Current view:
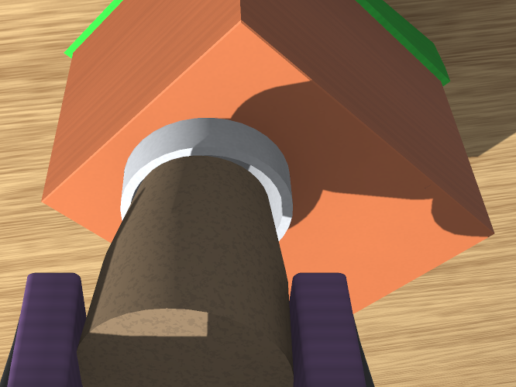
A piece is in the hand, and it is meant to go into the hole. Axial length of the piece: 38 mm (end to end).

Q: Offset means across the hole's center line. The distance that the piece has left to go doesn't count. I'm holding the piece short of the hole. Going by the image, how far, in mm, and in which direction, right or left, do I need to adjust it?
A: 0.7 mm, right
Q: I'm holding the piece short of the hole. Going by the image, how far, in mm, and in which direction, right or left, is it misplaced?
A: 0.7 mm, left
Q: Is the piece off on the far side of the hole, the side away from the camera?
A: No
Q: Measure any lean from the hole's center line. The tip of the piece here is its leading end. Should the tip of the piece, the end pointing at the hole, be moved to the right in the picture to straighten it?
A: No
